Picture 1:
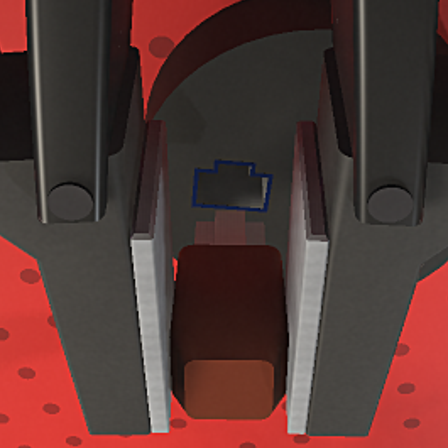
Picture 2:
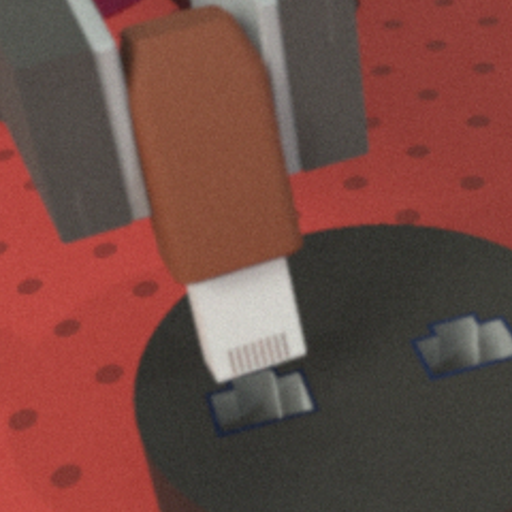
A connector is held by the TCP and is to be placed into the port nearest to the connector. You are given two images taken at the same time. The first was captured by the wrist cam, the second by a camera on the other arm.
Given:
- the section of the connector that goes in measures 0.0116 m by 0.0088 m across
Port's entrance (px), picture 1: [231, 190]
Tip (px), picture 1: [229, 238]
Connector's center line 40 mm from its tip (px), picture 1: [229, 372]
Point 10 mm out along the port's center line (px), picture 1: [231, 225]
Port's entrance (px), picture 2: [261, 402]
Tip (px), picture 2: [255, 358]
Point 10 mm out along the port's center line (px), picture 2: [250, 346]
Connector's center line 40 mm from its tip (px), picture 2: [184, 57]
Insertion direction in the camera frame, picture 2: [0.14, 0.81, 0.56]
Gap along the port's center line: 10 mm
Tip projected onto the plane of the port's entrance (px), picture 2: [265, 415]
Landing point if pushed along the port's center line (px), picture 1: [230, 202]
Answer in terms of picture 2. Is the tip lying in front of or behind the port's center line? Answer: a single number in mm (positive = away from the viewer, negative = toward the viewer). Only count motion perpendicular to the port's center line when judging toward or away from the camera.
-3
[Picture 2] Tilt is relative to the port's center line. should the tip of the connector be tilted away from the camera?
yes
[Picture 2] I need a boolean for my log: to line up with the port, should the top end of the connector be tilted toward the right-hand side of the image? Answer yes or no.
yes
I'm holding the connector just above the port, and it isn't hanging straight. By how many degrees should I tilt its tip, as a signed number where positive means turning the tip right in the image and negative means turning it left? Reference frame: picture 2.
-3°
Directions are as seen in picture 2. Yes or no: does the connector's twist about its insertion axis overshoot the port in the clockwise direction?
No
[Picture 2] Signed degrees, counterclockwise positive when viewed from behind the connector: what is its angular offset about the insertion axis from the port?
+5
